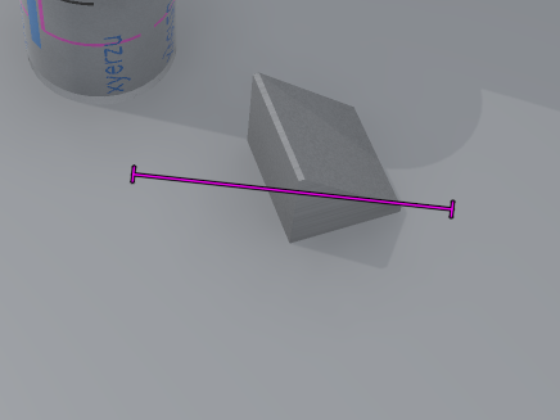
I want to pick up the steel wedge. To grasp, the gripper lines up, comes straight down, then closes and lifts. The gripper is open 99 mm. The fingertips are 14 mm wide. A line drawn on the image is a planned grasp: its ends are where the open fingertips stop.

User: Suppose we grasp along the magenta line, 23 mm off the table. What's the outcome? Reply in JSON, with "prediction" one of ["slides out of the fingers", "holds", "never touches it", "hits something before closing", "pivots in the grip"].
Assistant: {"prediction": "pivots in the grip"}
